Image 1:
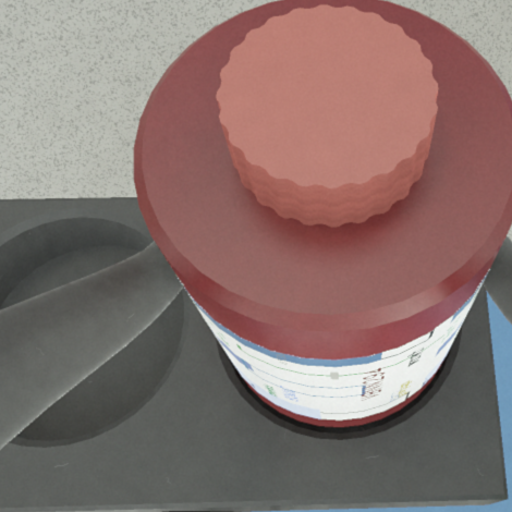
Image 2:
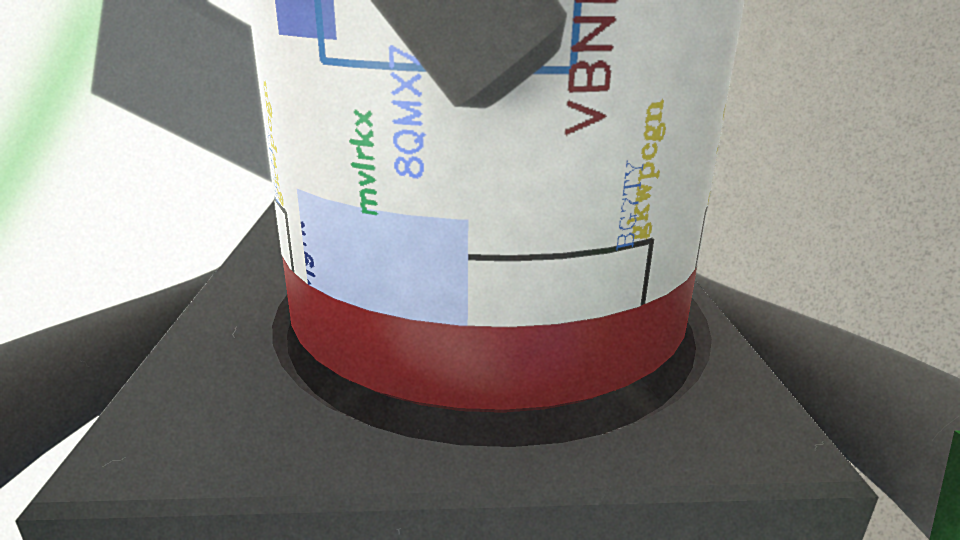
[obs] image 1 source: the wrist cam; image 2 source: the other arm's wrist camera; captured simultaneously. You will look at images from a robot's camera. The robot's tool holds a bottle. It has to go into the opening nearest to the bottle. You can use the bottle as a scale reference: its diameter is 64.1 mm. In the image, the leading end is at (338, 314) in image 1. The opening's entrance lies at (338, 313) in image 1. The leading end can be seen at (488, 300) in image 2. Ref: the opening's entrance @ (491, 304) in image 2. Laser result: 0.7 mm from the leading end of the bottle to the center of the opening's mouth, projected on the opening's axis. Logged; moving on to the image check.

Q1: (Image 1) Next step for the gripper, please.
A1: It's lined up and straight, so slide it straight in.
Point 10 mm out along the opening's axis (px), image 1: (338, 302)
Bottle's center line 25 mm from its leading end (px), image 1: (337, 283)
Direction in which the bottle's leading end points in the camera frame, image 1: [-0.01, 0.38, 0.93]
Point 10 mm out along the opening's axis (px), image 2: (492, 250)
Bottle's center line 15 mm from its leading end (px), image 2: (489, 217)
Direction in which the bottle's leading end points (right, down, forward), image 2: [-0.01, 0.91, 0.42]
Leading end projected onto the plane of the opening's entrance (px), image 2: (488, 304)
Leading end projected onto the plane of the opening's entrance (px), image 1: (338, 315)
